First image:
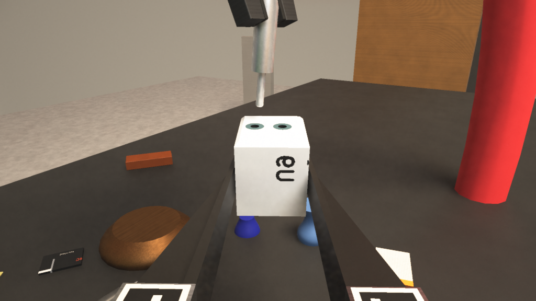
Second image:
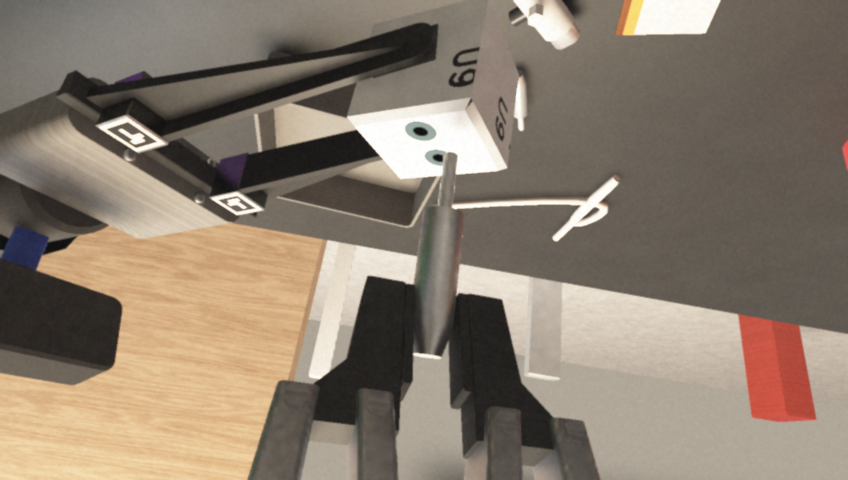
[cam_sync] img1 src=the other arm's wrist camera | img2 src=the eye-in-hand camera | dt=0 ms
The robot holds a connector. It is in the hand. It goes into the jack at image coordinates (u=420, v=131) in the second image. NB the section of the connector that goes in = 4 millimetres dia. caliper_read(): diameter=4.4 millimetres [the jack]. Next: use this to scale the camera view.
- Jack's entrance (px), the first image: [254, 126]
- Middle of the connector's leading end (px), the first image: [259, 106]
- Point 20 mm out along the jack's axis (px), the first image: [254, 86]
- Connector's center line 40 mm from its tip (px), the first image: [265, 23]
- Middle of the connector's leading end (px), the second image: [451, 153]
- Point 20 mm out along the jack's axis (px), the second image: [407, 192]
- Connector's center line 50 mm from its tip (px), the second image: [429, 337]
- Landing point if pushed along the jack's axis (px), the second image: [455, 131]
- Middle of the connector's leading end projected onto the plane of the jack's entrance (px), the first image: [259, 119]
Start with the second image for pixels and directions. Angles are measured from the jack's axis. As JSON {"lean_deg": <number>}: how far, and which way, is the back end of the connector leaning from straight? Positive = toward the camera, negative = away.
{"lean_deg": -3}
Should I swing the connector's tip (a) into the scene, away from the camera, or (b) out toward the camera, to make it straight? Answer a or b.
a
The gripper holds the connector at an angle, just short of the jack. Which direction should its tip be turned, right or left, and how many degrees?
Right, 3 degrees
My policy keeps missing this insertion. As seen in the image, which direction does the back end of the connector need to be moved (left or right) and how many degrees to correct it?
Left, 3 degrees
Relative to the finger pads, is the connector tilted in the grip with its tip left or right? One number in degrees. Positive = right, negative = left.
0
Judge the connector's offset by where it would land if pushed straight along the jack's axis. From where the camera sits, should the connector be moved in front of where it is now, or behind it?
behind
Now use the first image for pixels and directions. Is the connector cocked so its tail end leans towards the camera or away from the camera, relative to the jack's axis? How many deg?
Away, 1 degree
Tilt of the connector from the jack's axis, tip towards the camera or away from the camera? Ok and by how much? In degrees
Towards, 1 degree
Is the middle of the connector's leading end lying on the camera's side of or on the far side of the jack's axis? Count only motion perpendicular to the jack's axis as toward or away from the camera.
Far side
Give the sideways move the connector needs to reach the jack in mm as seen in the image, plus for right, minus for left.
-2 mm
